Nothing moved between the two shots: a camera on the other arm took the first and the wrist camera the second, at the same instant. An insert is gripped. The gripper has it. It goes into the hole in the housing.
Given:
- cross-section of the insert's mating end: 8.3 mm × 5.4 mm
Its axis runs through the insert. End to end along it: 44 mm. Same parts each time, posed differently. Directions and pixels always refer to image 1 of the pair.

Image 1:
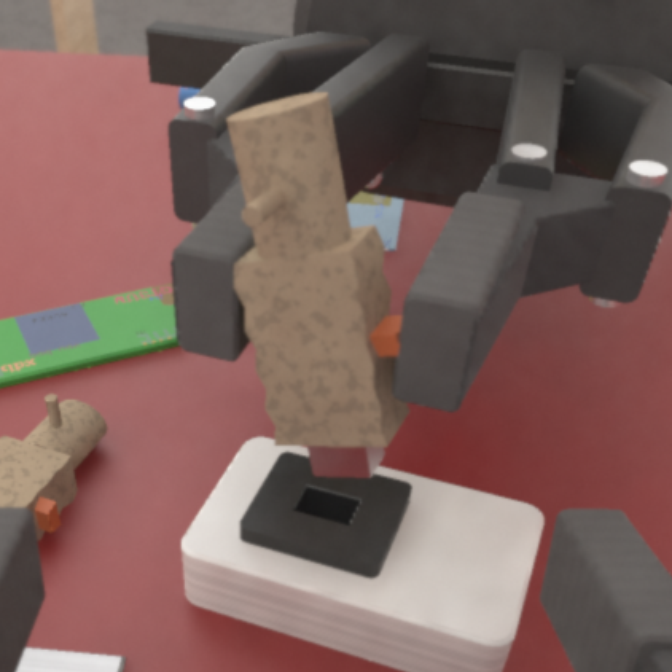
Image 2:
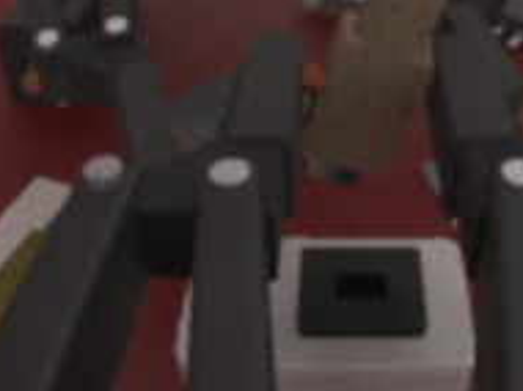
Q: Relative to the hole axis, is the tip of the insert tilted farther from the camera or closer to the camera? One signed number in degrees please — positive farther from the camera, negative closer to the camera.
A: -10.1

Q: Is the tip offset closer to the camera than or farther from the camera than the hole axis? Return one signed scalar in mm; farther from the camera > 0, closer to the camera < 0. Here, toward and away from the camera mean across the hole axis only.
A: -12.0

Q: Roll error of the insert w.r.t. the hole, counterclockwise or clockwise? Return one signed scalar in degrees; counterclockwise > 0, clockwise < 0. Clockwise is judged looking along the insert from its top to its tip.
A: -2.6

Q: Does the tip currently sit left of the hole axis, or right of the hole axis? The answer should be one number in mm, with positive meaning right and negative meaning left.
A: +2.7

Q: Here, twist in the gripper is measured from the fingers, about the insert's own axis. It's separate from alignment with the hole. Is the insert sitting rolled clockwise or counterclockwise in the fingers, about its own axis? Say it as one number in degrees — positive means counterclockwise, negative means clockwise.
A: -3.5
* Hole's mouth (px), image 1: (327, 504)
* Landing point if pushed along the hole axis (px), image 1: (339, 560)

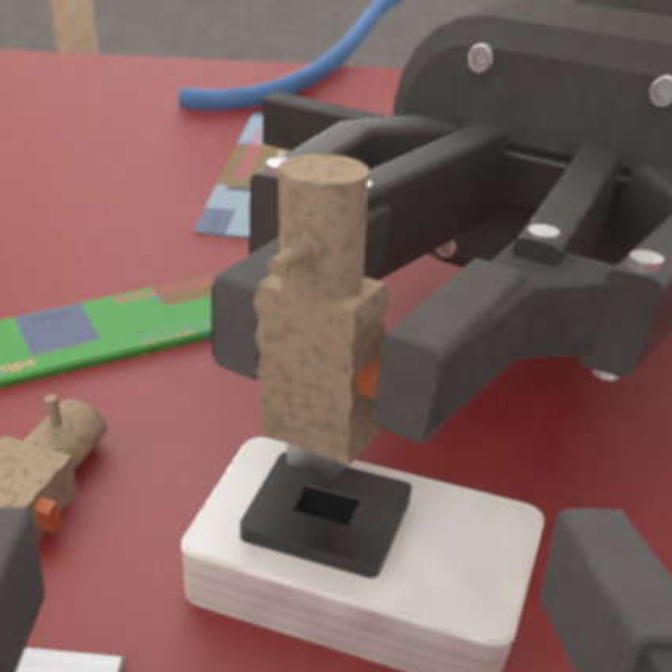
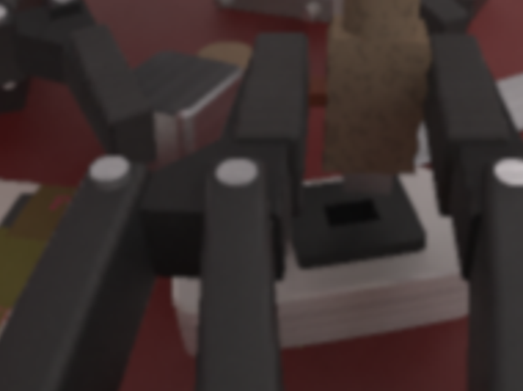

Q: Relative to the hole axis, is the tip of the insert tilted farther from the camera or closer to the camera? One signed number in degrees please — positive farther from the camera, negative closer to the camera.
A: -2.1

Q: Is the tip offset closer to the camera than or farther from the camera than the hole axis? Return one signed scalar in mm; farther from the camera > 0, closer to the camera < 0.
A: +1.9

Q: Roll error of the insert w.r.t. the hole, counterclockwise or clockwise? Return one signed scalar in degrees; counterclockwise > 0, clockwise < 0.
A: -12.3

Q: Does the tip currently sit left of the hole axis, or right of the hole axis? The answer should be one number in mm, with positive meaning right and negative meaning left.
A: -1.9

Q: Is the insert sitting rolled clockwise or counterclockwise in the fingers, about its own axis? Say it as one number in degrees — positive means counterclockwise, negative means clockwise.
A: 0.0
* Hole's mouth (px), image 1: (327, 504)
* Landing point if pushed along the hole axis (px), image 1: (316, 495)

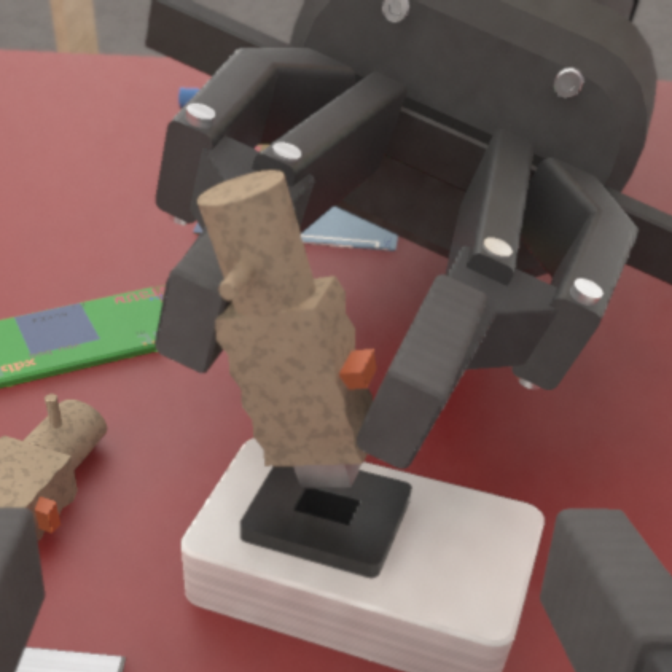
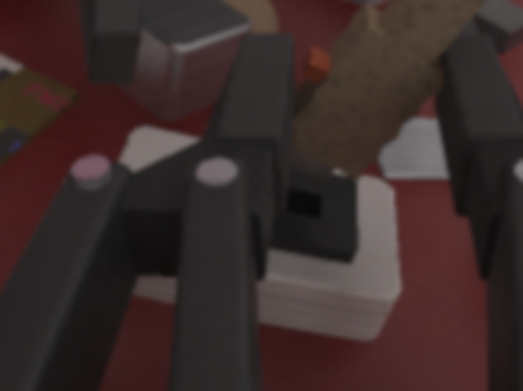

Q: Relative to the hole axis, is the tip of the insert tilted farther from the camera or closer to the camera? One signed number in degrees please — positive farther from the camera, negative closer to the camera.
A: -4.5

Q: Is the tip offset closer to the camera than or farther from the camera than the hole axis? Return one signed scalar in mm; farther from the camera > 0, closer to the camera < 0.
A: -1.3

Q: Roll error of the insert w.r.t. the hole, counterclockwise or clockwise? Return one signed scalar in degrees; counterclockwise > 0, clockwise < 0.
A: +0.1

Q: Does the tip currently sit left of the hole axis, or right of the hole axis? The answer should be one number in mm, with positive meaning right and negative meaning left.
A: +0.3

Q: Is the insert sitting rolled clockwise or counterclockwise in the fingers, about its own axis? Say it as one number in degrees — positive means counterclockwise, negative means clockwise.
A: +0.4
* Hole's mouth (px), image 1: (327, 504)
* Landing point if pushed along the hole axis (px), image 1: (328, 510)

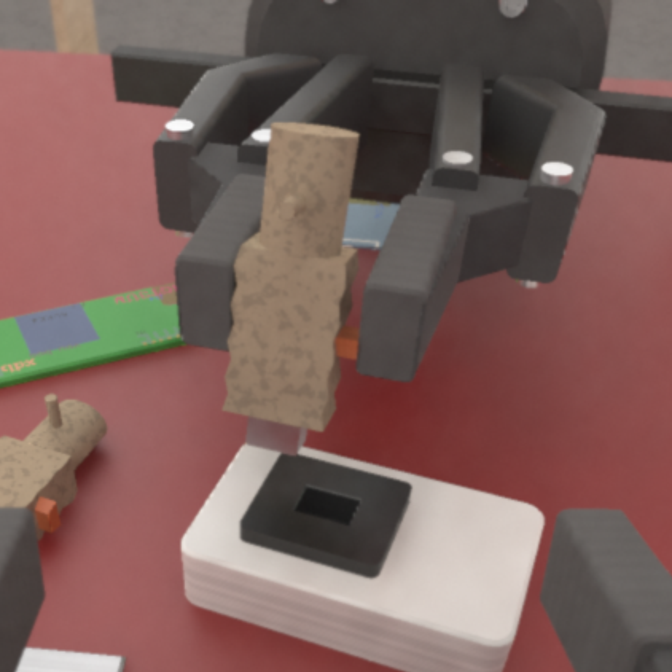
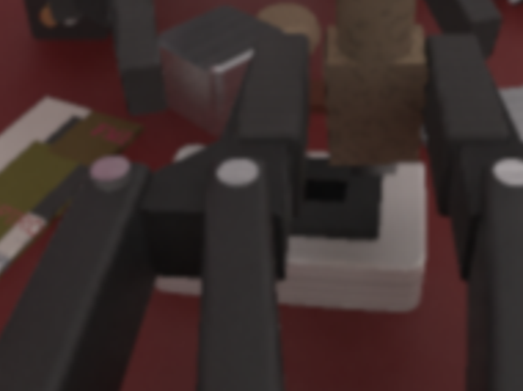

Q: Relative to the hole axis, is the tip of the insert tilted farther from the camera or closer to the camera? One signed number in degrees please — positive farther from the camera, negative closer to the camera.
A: -13.1

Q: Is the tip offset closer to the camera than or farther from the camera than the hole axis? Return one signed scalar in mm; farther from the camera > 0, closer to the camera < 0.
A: +4.3

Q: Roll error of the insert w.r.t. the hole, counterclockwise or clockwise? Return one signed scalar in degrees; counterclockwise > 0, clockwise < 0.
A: +4.7

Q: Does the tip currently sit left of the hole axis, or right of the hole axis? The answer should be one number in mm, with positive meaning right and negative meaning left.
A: -8.7

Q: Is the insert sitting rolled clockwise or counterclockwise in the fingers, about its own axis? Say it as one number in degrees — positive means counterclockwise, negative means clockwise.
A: +0.2
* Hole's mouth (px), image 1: (327, 504)
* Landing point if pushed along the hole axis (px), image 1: (274, 483)

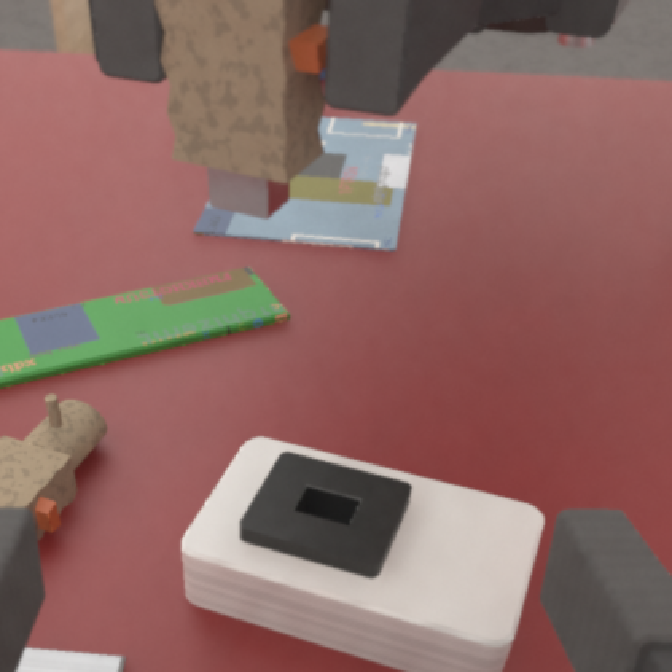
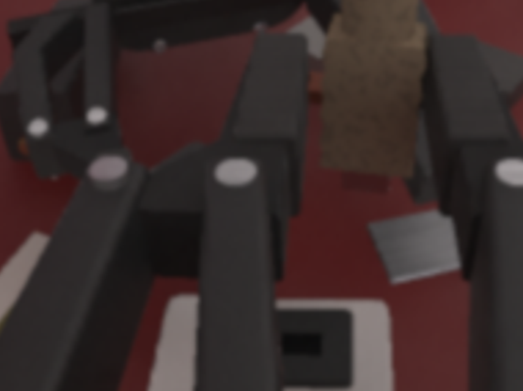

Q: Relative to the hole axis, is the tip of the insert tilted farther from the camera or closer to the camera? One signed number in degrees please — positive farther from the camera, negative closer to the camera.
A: +0.6

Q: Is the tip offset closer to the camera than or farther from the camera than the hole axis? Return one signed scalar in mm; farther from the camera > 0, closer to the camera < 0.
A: +3.3

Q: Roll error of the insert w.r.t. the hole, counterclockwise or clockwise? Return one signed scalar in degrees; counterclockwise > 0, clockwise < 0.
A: -8.5

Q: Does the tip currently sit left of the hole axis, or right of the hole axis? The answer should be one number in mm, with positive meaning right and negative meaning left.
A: -12.5

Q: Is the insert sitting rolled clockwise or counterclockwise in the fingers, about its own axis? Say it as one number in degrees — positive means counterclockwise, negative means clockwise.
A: -8.5
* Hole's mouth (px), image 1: (327, 504)
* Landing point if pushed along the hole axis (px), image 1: (250, 488)
